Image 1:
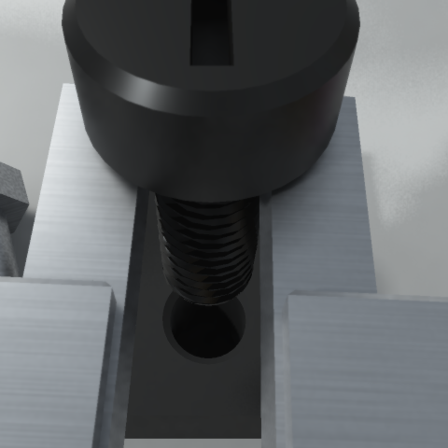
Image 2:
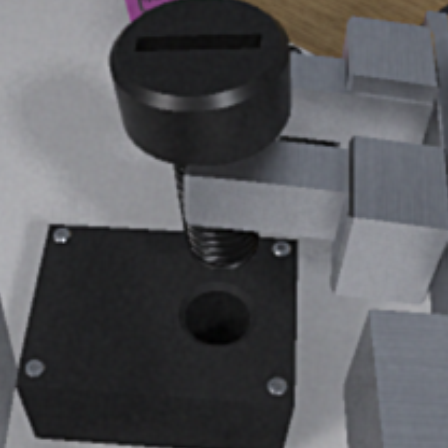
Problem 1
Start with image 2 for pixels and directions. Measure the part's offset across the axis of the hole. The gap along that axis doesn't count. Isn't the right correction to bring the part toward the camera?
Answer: No
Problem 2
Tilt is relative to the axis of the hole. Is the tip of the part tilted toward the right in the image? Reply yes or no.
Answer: yes
